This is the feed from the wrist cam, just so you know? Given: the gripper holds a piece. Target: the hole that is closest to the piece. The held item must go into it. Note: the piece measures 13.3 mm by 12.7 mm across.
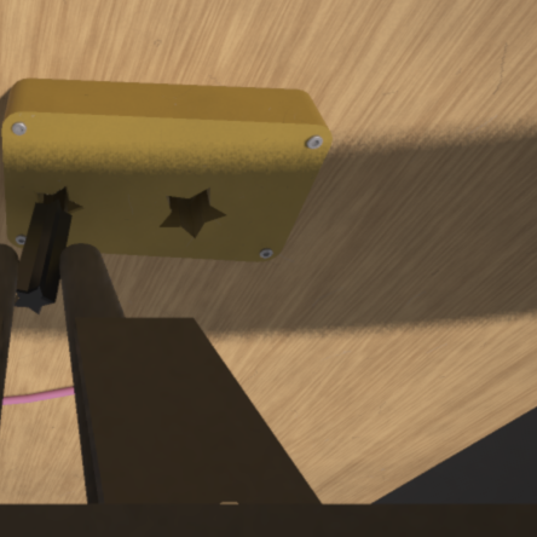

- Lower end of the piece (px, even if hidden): (52, 212)
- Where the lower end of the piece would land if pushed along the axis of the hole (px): (52, 205)
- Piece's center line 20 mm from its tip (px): (42, 253)
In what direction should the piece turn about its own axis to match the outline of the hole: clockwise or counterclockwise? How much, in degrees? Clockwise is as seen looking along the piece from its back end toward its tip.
0 deg
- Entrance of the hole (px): (56, 206)
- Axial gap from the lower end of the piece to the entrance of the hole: 3.5 mm
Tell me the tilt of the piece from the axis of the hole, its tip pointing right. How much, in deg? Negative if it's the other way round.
6
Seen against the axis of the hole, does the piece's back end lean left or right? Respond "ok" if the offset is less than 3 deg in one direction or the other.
Left
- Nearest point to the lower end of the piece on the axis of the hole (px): (56, 212)
